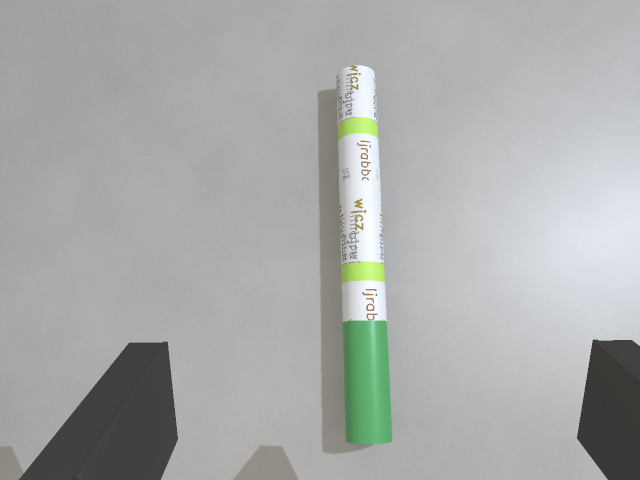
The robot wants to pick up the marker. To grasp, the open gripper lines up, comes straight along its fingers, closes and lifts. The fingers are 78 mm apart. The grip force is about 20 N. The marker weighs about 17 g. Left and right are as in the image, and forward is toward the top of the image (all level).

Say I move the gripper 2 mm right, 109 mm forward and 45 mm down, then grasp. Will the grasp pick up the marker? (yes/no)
no
